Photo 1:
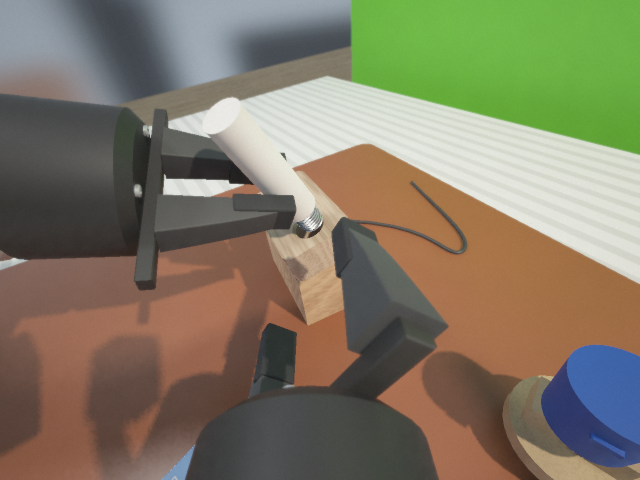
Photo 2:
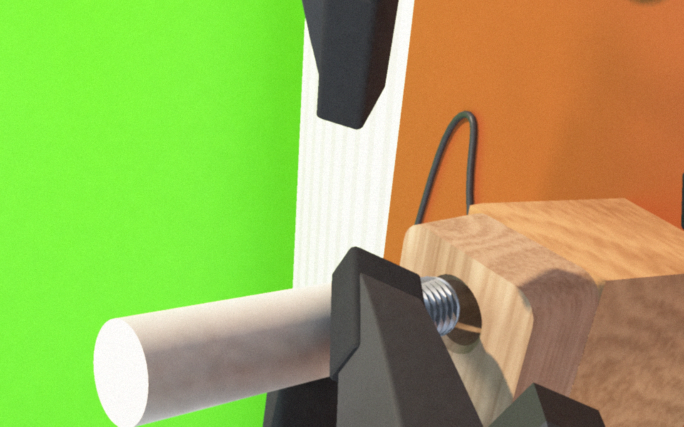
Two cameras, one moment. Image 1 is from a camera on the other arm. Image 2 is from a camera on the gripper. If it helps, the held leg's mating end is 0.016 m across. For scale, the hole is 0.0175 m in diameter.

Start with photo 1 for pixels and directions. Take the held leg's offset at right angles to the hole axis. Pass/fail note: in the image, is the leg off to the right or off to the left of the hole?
Off to the right
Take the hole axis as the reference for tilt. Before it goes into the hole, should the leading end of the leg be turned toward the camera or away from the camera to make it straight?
toward
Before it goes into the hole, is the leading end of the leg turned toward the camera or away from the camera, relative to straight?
away
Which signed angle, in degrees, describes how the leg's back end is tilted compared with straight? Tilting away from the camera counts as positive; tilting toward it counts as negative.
-13°
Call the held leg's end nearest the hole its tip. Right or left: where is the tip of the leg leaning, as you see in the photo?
right
